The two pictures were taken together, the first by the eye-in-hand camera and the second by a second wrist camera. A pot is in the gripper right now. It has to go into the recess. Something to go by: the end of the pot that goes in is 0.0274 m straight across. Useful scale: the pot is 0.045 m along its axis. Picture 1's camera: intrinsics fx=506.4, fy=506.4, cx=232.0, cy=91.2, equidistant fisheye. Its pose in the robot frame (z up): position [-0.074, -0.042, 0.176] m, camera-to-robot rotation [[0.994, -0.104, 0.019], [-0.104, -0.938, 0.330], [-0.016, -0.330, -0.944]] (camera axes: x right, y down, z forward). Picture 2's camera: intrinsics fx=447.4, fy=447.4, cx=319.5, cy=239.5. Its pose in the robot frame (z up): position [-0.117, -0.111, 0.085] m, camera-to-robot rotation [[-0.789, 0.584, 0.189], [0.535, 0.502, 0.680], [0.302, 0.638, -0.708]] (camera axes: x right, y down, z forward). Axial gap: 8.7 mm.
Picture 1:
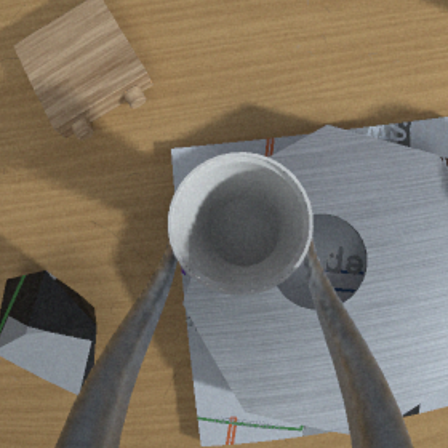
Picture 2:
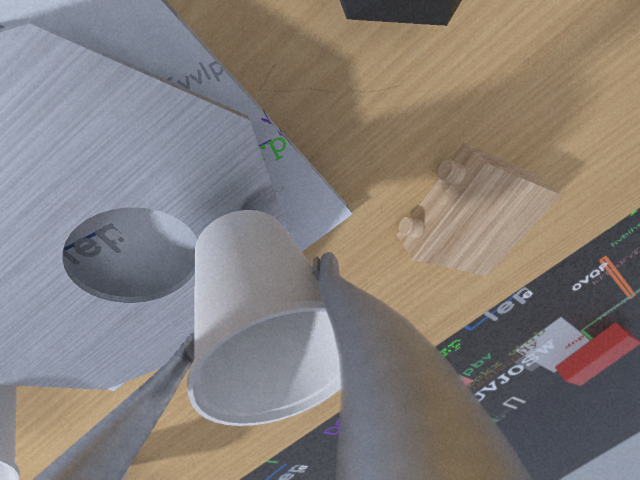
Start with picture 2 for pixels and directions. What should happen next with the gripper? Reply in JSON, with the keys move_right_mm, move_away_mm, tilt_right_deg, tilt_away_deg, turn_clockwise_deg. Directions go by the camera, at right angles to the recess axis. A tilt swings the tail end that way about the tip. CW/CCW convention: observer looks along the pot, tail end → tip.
{"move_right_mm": -30.9, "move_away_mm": 6.4, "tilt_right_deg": -2, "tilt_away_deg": 1, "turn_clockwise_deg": 0}

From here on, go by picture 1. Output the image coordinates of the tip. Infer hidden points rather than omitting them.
[244, 232]

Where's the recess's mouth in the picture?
[319, 261]

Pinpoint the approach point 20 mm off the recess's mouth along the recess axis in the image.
[328, 261]

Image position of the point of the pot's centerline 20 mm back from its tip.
[242, 228]

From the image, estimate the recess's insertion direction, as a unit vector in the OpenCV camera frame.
[0.02, 0.33, 0.94]

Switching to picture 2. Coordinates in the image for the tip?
[242, 247]

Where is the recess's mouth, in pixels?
[135, 259]

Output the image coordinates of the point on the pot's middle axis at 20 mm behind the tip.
[257, 295]

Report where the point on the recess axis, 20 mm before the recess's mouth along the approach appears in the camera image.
[136, 308]

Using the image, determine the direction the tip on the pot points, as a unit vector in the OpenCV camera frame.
[-0.33, -0.62, 0.71]

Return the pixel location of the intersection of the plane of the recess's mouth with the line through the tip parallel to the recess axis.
[237, 229]

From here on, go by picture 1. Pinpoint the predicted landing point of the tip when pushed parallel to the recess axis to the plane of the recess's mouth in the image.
[244, 233]
